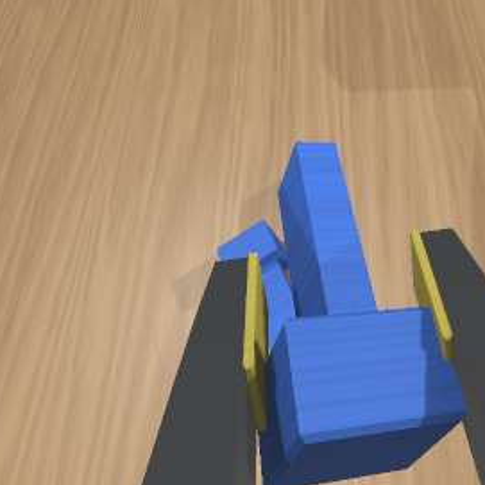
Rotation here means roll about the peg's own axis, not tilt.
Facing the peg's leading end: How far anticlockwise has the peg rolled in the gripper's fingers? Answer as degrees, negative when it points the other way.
19

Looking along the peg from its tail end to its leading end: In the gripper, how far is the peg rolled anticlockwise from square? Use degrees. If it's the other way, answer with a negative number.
-19

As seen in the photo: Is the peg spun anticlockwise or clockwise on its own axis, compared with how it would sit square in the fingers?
Clockwise
